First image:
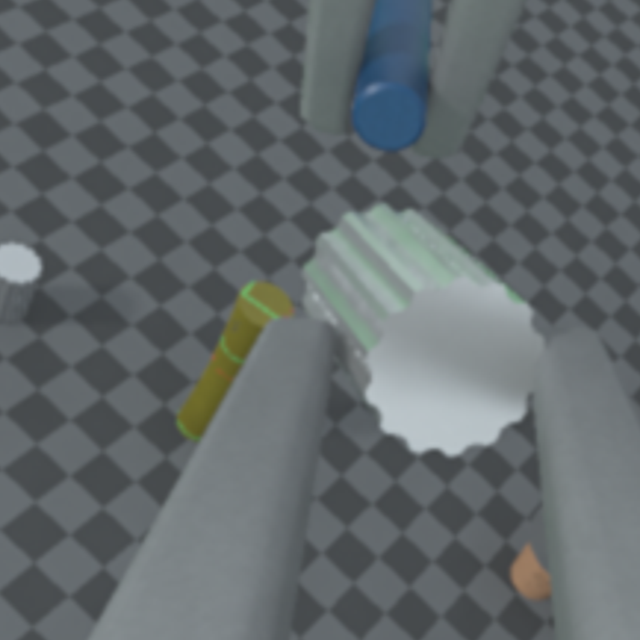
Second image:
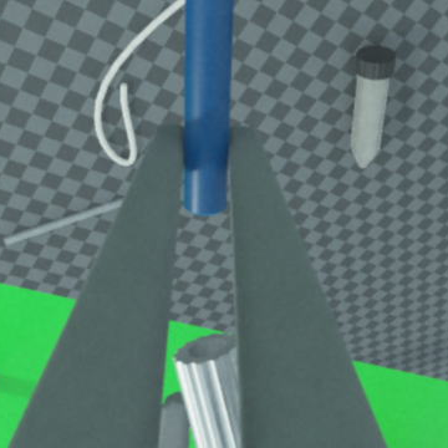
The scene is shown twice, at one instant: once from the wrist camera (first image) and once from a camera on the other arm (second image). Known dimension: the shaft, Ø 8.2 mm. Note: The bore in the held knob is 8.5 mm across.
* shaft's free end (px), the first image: (389, 119)
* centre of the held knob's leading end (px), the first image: (379, 282)
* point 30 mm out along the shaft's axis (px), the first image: (374, 251)
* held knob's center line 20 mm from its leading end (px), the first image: (450, 361)
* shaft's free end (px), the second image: (205, 207)
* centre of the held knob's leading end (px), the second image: (206, 347)
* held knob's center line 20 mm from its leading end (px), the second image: (229, 438)
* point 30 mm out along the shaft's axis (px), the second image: (202, 341)
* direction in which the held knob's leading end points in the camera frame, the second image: [-0.24, -0.97, -0.05]
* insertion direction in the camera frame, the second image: [0.02, -0.95, -0.32]
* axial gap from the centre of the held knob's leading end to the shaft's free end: 32.7 mm
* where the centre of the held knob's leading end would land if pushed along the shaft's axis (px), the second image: (209, 204)
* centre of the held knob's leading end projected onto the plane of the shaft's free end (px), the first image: (394, 134)
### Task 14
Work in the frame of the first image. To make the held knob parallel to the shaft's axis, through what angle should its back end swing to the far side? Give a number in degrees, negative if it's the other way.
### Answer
14
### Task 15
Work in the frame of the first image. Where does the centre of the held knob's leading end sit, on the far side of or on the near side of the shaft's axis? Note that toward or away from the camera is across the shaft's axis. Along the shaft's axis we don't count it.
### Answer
far side
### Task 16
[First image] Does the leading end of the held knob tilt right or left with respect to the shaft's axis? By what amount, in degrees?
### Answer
left, 17°
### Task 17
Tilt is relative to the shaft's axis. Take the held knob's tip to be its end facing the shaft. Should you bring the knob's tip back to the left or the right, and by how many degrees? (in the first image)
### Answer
The right, 17°
